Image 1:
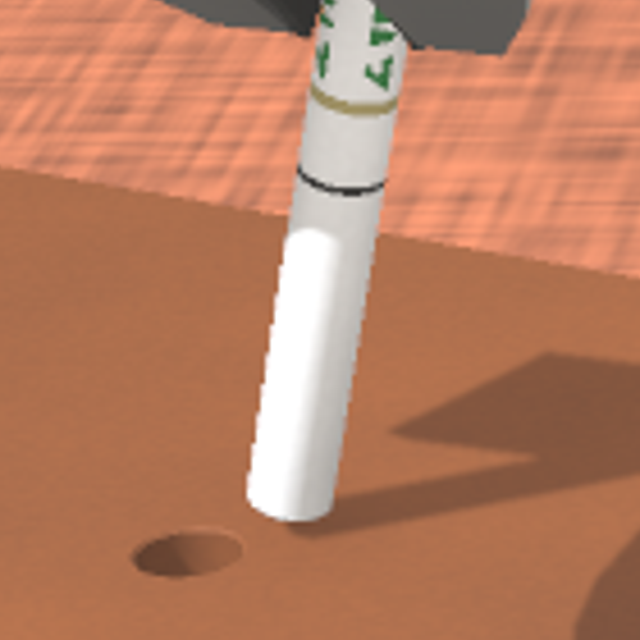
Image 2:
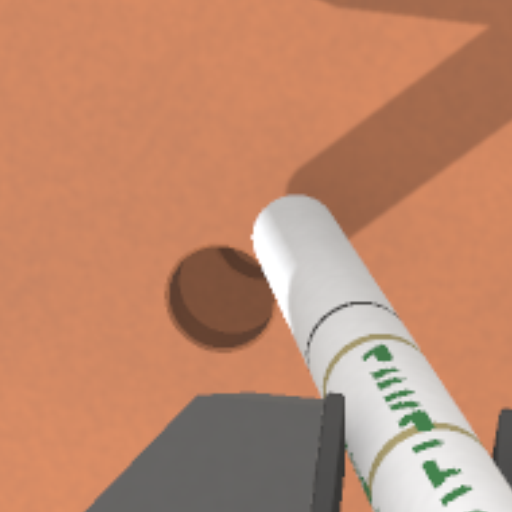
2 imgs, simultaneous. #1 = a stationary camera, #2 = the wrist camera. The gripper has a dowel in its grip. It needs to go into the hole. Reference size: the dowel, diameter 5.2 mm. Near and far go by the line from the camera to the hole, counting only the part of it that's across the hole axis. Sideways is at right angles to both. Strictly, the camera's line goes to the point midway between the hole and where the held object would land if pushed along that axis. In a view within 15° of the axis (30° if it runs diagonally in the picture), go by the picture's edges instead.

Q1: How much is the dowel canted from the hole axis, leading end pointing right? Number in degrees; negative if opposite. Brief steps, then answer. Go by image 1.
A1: Leading end at [289, 501]
30 mm back along its center line: [358, 68]
If it were straight, that would be at [240, 40]
The difference has a component of 112.8 px right
At about 17.05 px/mm, that's 112.8 / 17.05 = 6.6 mm
Its tail end leans asin(6.6 / 30) = 13° that way, so its leading end points left
So: -13
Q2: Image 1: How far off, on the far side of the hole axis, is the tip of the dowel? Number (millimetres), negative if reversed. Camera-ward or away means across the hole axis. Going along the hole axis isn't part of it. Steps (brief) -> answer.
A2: Image 1: leading end at [289, 501], hole at [188, 551]
Image 2: leading end at [294, 235], hole at [221, 298]
Let g be the gap along the axis, d the offset away from image 1's camera, and s the offset to the right in image 1
s ≈ 6.5 mm
In image 1 it looks 2.4 mm out along the axis: 0.91 g + 0.42 d - 0.01 s = 2.4
In image 2 it looks 1.7 mm across the axis (right is positive): -0.85 d + 0.52 s = 1.7
Solving: g = 1.8 mm, d = 2.0 mm
So: 2.0
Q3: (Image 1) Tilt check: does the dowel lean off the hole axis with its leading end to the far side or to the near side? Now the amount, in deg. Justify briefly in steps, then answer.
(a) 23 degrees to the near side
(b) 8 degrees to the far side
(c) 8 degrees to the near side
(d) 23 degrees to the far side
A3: If it were straight, the dowel would be seen about 66° from end-on
It's seen about 58° from end-on
Its tail end leans 66 - 58 = 8° to the near side, so its leading end points to the far side
So: b
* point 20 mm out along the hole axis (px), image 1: [153, 249]
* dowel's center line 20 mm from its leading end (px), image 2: [348, 334]
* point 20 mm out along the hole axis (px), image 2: [158, 397]
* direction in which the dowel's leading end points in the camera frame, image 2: [-0.23, -0.33, 0.91]
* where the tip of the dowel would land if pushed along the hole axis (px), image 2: [298, 229]
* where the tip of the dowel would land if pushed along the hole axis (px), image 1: [291, 527]
